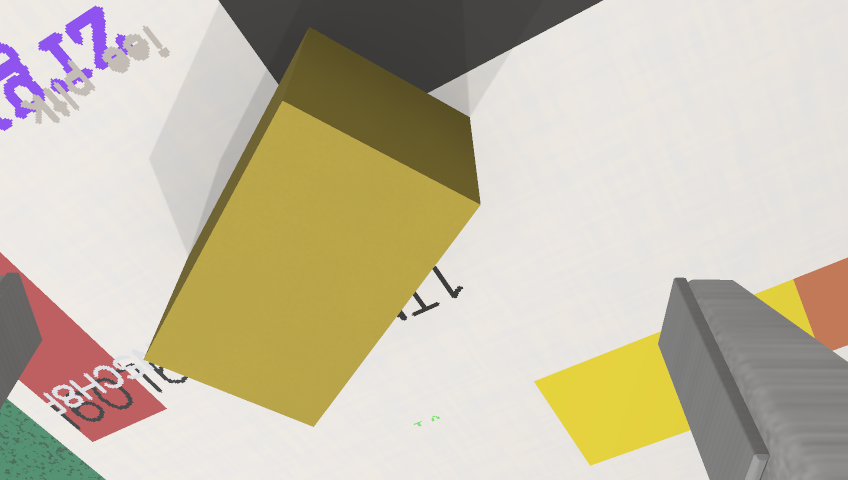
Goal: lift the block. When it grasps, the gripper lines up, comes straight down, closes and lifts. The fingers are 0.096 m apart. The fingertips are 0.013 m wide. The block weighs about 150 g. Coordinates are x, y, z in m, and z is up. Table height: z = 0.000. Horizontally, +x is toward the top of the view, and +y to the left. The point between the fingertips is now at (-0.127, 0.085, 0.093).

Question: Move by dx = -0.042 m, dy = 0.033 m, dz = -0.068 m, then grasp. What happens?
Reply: It's held firmly, and lifts cleanly.
